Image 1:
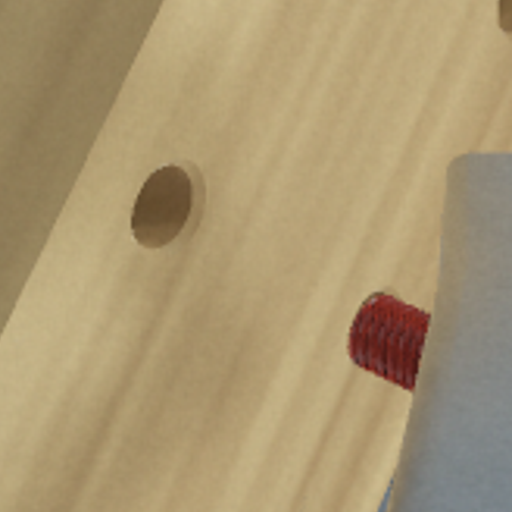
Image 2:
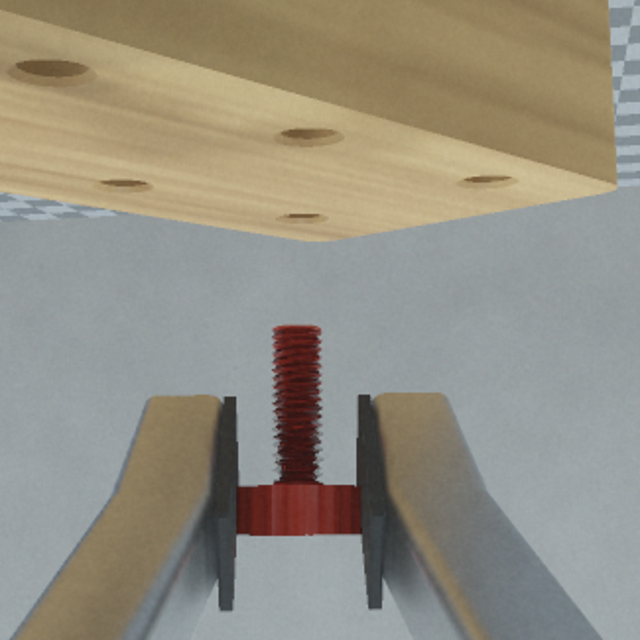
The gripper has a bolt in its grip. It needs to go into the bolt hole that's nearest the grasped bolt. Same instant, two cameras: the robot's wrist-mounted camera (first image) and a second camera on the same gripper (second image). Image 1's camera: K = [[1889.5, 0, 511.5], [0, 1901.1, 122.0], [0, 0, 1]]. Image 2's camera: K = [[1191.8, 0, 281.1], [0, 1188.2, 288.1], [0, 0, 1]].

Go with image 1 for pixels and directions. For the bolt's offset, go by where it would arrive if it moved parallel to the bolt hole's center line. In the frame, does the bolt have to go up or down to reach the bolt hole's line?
It has to go up in the frame.
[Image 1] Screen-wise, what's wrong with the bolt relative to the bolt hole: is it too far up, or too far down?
It's too far down on the screen.
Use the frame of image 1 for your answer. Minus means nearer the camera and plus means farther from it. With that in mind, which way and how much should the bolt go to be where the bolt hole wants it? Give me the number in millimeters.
+1 mm
